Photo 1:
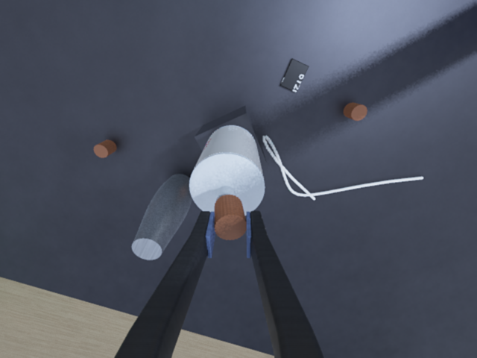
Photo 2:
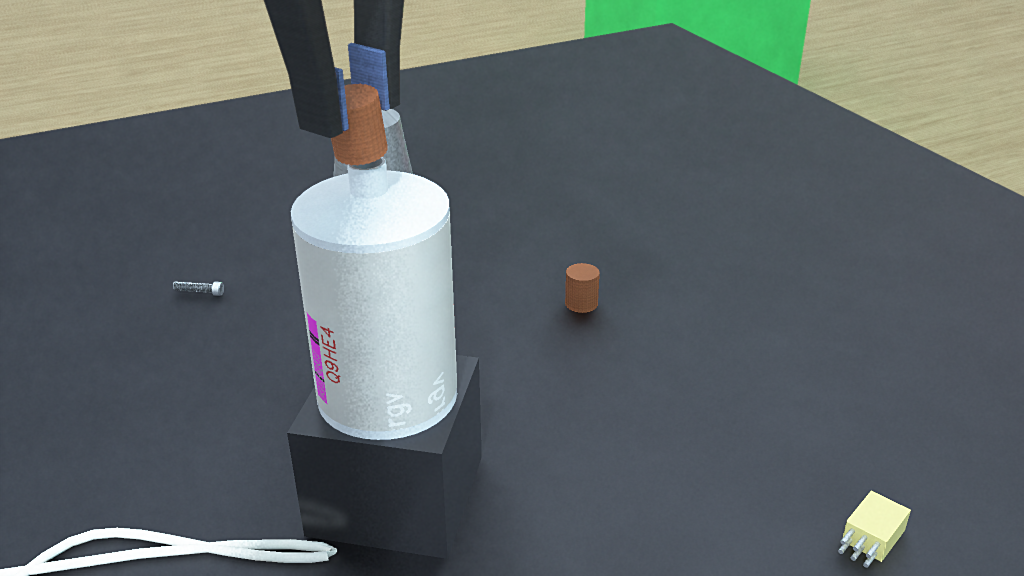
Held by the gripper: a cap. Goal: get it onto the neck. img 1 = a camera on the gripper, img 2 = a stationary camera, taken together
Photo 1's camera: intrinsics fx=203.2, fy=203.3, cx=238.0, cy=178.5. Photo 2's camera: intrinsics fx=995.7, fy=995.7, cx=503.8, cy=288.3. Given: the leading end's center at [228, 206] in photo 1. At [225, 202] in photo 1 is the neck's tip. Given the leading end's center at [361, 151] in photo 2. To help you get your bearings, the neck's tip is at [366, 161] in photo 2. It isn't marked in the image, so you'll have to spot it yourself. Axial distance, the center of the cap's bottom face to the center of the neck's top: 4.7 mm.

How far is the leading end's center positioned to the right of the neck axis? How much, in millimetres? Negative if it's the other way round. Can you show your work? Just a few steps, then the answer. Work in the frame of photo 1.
Leading end at [228, 206], neck at [225, 202]
Gap along the axis ≈ 4.7 mm
Pushed straight on, it lands at [228, 202]
Its miss has a component of 3.2 px to the right
Scale that way ≈ 1.56 px/mm
Offset = 3.2 / 1.56 = 2.1 mm
Answer: 2.1
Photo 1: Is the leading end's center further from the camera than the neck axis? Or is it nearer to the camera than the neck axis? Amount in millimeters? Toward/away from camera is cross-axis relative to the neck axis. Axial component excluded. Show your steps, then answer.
Photo 1: leading end at [228, 206], neck at [225, 202]
Photo 2: leading end at [361, 151], neck at [366, 161]
Let g be the gap along the axis, d the offset away from photo 1's camera, and s the offset to the right in photo 1
s ≈ 2.1 mm
In photo 1 it looks 2.3 mm out along the axis: 0.56 g + 0.83 d - 0.01 s = 2.3
In photo 2 it looks 3.6 mm out along the axis: 0.91 g + 0.33 d - 0.27 s = 3.6
Solving: g = 4.7 mm, d = -0.4 mm
Answer: 0.4 mm nearer
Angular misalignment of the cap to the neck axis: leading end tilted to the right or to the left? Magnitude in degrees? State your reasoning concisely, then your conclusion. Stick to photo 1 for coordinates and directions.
Leading end at [228, 206]
20 mm back along its center line: [230, 227]
If it were straight, that would be at [226, 228]
The difference has a component of 4.6 px to the right
At about 1.87 px/mm, that's 4.6 / 1.87 = 2.5 mm
Its rear end leans asin(2.5 / 20) = 7° that way, so its leading end points to the left
Answer: 7 degrees left
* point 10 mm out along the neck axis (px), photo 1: [224, 211]
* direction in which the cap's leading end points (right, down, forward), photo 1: [-0.11, -0.46, 0.88]
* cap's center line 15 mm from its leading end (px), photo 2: [353, 110]
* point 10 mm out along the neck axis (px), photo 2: [364, 134]
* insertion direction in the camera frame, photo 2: [0.01, 0.84, 0.54]
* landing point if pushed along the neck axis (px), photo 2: [362, 164]
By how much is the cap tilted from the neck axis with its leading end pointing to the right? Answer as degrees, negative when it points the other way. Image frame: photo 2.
5
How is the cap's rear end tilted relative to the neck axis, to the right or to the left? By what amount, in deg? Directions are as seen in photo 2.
5 degrees left
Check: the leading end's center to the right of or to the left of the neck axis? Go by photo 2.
left
